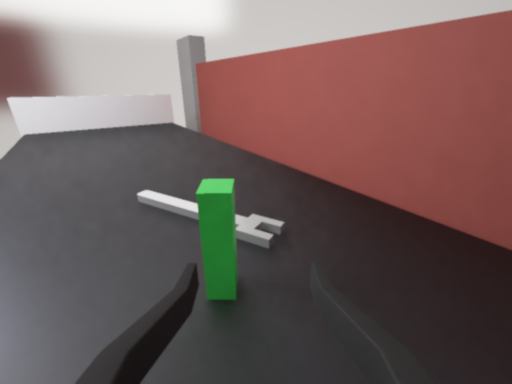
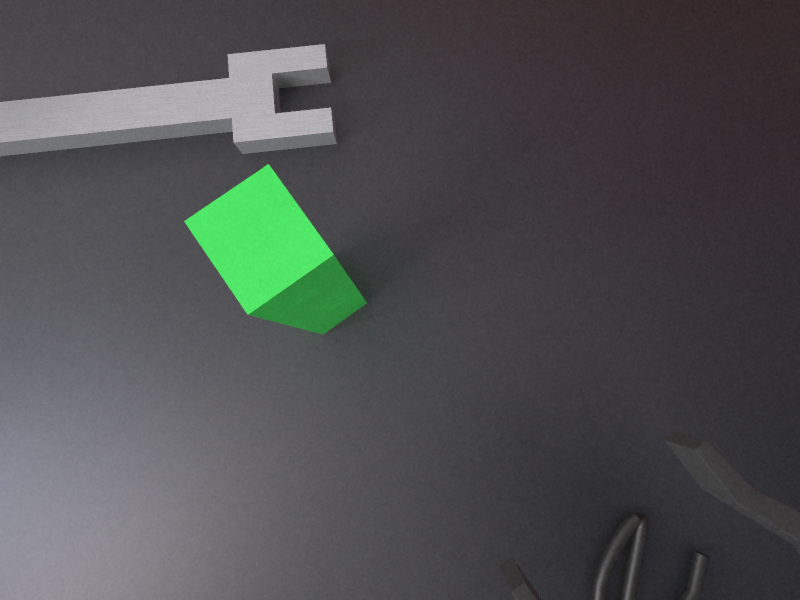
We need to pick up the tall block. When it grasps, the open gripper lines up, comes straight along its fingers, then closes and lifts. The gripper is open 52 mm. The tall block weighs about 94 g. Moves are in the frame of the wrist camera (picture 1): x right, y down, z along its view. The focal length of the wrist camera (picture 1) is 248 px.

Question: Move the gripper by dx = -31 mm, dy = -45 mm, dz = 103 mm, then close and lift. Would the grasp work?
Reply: Yes.
